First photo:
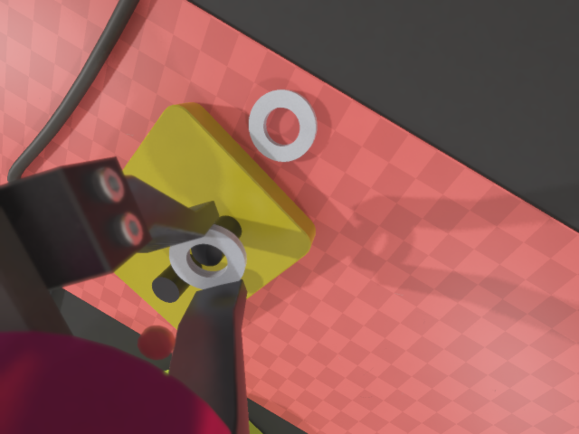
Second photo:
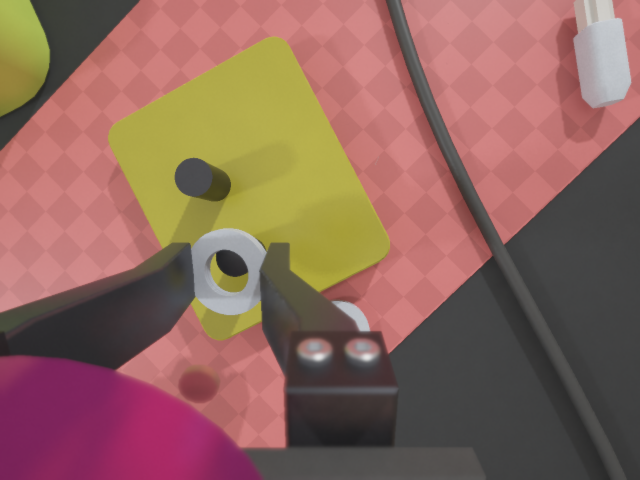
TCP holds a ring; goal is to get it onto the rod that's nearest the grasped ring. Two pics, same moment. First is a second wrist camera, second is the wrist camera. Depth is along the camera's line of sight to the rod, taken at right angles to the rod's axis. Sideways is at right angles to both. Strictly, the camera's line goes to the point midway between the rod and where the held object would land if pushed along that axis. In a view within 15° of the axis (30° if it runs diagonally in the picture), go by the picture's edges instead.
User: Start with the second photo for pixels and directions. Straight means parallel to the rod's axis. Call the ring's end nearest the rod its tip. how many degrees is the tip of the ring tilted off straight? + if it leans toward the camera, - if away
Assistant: +10°
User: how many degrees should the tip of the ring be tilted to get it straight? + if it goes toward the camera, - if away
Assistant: -10°
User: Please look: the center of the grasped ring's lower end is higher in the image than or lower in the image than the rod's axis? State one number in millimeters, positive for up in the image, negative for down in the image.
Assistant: -4
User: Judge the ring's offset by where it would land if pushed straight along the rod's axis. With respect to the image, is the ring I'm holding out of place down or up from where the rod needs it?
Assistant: down
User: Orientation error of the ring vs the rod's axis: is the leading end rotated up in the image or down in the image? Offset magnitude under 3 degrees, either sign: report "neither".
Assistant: up
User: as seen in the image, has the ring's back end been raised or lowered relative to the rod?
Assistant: it's been lowered.
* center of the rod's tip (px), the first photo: (206, 251)
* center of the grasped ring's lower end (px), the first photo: (209, 255)
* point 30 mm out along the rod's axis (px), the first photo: (169, 290)
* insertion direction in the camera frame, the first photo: [0.24, -0.41, 0.88]
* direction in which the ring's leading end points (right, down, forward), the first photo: [0.07, -0.51, 0.86]
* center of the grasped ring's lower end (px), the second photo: (231, 270)
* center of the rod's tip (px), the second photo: (234, 257)
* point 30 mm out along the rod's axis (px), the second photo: (206, 264)
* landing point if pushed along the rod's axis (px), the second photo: (235, 268)
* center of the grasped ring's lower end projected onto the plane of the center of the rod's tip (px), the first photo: (214, 249)
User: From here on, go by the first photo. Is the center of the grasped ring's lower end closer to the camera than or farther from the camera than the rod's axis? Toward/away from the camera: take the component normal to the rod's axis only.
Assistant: closer
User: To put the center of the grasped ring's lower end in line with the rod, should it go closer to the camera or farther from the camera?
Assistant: farther
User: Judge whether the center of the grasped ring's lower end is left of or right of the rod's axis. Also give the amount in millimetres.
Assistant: 2 mm right
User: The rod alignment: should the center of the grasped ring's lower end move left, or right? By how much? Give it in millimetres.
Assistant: 2 mm left
